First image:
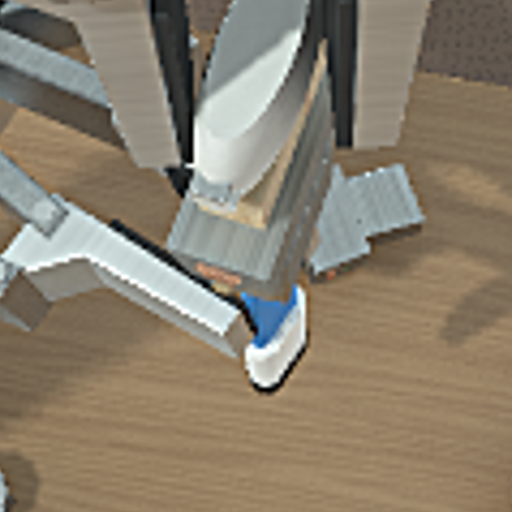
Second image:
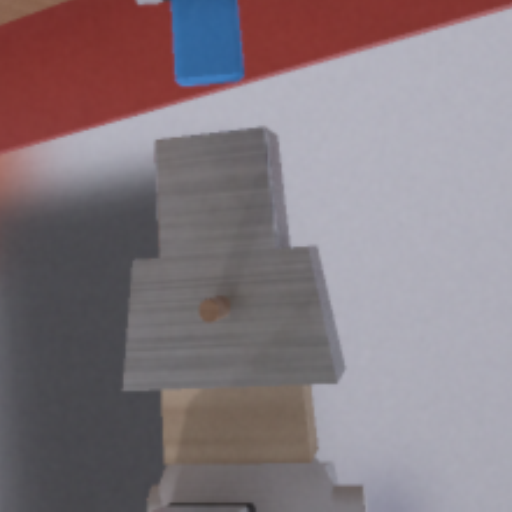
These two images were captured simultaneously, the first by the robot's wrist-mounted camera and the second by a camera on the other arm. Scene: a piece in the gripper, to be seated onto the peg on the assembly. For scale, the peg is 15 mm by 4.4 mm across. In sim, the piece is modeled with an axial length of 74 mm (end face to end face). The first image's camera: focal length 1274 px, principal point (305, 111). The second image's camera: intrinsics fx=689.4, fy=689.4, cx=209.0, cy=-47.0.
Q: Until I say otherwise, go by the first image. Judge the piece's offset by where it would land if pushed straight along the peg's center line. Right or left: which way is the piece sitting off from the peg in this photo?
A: right
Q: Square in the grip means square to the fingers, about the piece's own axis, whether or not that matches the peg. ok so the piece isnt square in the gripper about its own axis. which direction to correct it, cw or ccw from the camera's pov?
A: ccw
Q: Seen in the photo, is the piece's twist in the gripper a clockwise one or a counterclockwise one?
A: It's a clockwise twist.
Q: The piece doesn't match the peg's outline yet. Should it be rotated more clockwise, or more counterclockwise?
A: It should be rotated more clockwise.
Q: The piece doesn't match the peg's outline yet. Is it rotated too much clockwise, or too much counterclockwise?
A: It's rotated too much counterclockwise.
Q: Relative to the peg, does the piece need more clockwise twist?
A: Yes.
